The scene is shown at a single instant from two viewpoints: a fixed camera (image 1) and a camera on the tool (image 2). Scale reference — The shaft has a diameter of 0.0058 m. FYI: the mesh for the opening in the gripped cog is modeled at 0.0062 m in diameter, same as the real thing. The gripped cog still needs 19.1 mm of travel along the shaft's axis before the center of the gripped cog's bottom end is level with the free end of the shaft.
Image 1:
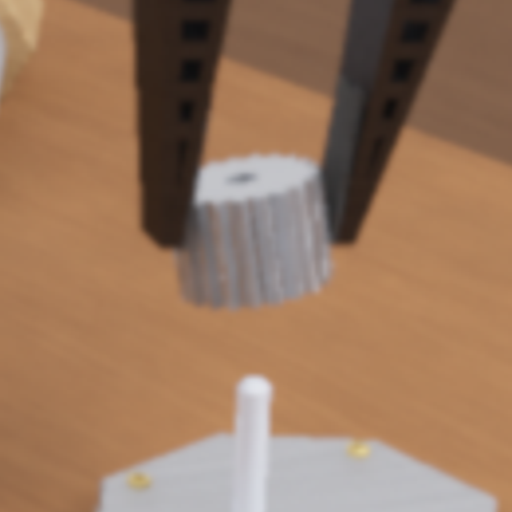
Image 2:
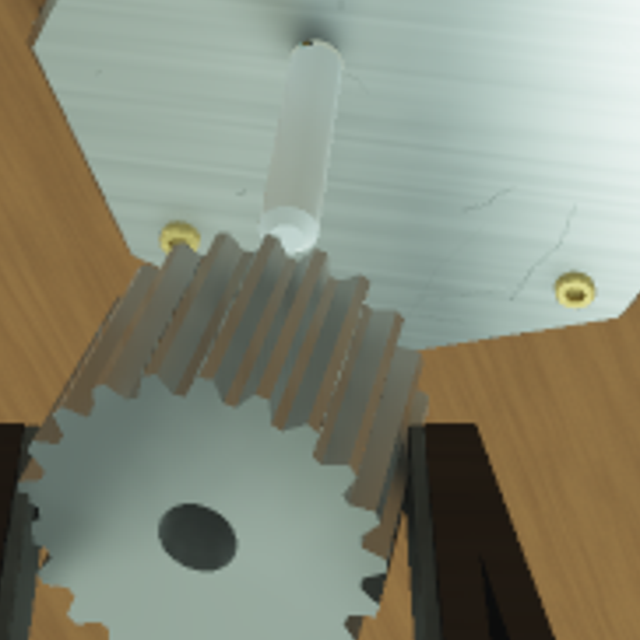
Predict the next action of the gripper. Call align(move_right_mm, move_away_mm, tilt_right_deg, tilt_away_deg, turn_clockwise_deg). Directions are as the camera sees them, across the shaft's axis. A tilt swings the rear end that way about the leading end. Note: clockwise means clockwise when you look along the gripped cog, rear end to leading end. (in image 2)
align(0.1, 1.0, 8, 9, 0)
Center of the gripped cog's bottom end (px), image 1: (257, 284)
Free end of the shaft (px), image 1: (254, 380)
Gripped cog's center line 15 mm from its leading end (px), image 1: (245, 206)
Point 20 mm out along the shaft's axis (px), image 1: (259, 282)
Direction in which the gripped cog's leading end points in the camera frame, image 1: [0.13, 0.90, 0.41]
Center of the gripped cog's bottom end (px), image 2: (263, 379)
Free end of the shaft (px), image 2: (287, 238)
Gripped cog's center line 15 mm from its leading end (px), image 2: (215, 492)
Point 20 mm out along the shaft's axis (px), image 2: (261, 395)
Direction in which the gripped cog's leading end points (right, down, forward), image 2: [0.23, -0.33, 0.91]
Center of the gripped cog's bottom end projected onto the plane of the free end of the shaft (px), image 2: (287, 230)
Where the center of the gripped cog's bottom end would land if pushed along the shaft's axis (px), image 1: (252, 378)
